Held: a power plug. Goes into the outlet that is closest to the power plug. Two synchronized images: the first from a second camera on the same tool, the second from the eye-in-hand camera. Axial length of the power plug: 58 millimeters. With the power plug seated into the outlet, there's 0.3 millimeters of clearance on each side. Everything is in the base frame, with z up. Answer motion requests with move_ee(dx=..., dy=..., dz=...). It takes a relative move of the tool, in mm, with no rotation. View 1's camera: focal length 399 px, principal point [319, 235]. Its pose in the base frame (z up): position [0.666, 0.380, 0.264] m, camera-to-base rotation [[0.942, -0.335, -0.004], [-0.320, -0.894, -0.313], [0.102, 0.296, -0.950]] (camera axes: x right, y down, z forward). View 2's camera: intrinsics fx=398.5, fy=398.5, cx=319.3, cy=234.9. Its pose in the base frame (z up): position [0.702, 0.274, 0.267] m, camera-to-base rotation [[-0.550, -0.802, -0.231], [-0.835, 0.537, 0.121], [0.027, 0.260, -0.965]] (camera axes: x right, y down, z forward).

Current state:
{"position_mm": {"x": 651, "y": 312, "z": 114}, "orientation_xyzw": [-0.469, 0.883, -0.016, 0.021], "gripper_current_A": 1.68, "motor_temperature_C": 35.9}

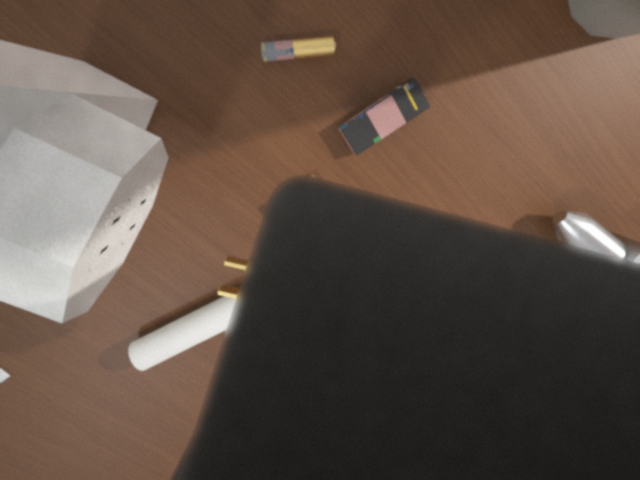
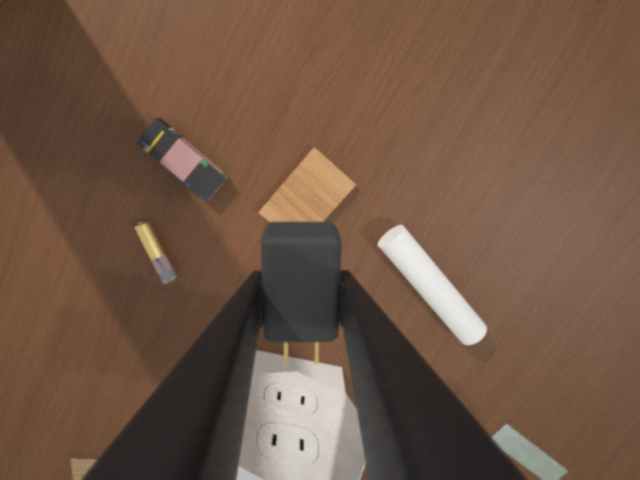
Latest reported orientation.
[-0.469, 0.883, -0.016, 0.021]
